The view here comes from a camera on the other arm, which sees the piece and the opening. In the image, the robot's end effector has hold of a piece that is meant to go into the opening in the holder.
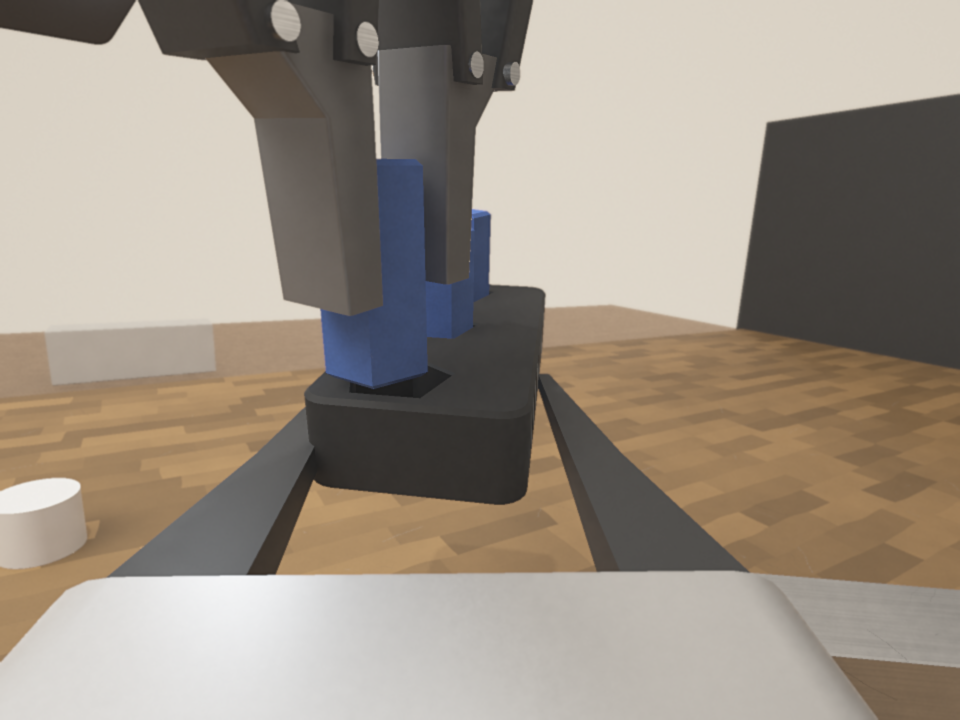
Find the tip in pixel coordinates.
(379, 371)
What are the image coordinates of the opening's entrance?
(398, 376)
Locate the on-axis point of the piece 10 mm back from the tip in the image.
(376, 328)
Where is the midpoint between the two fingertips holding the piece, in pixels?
(384, 287)
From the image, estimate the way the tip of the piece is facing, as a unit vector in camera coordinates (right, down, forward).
[-0.01, 0.94, 0.34]
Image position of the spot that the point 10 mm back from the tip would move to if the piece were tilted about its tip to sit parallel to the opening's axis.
(377, 328)
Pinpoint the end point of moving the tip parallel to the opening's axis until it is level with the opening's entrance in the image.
(379, 381)
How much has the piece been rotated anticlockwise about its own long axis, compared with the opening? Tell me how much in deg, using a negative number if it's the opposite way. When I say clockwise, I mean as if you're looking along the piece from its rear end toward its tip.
-24.6
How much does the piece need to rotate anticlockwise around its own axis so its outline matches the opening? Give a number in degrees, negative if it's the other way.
24.6
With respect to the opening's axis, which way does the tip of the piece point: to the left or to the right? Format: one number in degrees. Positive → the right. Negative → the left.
0.4
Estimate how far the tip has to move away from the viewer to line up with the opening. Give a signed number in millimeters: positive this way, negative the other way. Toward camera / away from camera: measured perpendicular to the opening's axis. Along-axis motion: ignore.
3
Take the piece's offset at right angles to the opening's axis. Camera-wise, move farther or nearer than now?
Farther
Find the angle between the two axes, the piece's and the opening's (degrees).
1.6
